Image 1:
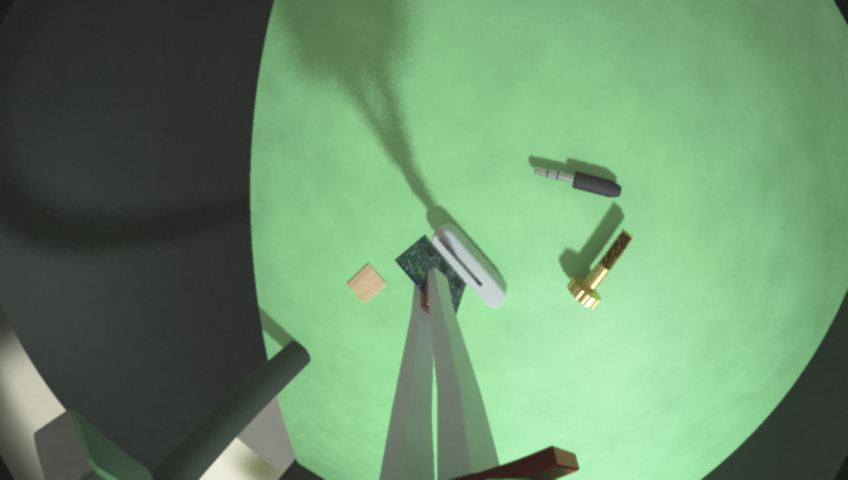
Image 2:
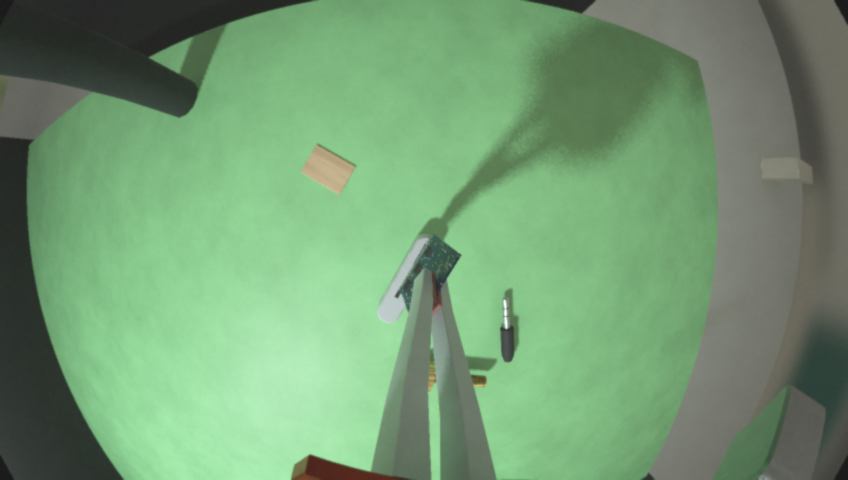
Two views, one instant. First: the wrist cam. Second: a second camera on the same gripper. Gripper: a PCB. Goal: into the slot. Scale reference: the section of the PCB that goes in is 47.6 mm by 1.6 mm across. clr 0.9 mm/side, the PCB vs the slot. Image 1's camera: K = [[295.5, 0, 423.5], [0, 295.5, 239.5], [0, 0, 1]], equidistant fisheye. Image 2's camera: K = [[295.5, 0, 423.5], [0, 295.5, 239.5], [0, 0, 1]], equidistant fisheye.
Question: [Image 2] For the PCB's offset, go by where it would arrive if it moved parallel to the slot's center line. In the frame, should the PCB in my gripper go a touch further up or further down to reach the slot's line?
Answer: down
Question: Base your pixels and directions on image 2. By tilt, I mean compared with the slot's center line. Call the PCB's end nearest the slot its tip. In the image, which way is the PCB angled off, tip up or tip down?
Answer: Tip up
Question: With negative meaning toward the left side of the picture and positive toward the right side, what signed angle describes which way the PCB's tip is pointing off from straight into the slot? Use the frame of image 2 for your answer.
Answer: -7°
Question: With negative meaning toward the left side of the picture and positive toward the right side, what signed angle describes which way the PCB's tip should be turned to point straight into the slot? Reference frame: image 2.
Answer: +7°
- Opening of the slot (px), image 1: (460, 262)
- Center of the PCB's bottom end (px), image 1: (445, 259)
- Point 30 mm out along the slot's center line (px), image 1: (450, 279)
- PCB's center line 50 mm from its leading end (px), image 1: (429, 284)
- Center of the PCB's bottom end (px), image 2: (416, 261)
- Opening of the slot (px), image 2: (411, 271)
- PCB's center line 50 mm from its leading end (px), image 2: (432, 284)
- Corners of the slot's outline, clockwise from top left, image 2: (424, 243), (428, 245), (397, 298), (394, 296)
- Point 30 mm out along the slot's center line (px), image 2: (413, 281)
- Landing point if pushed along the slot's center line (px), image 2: (415, 258)
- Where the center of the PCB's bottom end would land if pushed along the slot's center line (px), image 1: (449, 253)
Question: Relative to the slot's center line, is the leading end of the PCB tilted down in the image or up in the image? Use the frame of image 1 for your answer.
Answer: Down
